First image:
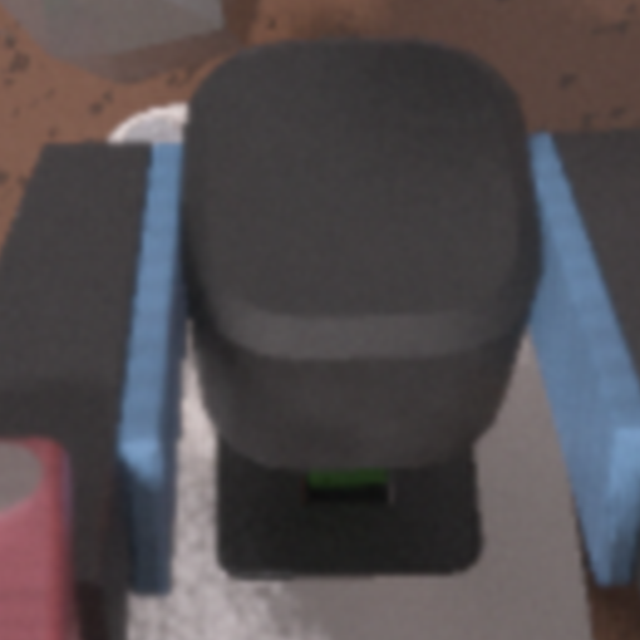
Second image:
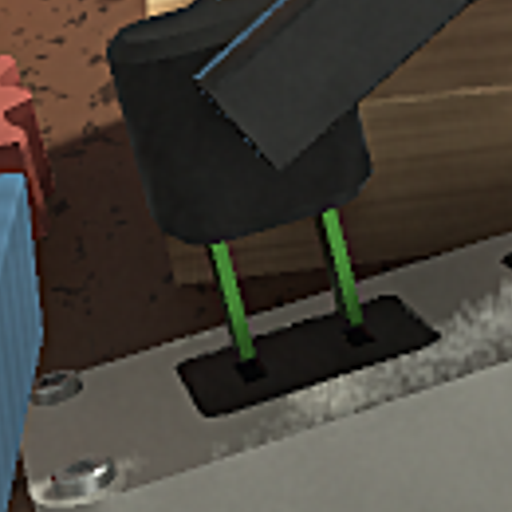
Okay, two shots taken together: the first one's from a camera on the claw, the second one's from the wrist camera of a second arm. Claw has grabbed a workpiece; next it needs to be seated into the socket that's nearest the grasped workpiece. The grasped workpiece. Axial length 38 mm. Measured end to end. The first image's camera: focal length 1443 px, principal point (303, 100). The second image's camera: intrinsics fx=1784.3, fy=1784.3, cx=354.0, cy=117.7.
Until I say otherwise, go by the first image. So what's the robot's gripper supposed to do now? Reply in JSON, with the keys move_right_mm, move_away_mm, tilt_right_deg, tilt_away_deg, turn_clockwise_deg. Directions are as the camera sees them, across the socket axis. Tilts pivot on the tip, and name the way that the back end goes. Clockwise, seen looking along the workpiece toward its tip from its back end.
{"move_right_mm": 0.1, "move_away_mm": -0.2, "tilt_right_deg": 0, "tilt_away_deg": 0, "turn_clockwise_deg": 0}
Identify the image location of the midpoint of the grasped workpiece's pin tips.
(343, 404)
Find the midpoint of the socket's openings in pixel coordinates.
(342, 416)
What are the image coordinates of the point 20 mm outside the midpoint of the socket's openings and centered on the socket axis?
(350, 312)
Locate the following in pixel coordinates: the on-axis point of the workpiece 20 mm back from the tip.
(350, 298)
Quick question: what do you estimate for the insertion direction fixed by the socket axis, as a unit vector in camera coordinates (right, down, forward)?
[-0.01, 0.57, 0.82]
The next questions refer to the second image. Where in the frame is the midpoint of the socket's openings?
(304, 352)
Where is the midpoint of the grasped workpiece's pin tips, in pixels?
(298, 336)
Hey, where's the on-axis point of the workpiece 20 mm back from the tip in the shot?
(254, 168)
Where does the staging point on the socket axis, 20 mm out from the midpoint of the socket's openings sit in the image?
(259, 185)
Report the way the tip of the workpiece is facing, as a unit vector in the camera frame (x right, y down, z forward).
[0.24, 0.95, 0.21]
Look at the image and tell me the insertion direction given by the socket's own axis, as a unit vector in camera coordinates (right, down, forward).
[0.24, 0.95, 0.21]
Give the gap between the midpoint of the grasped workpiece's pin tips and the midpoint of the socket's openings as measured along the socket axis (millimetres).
2 mm
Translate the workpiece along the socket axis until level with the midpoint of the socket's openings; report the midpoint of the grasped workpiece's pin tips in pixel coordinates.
(302, 353)
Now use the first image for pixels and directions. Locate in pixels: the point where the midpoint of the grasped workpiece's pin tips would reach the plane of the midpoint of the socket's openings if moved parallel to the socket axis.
(342, 413)
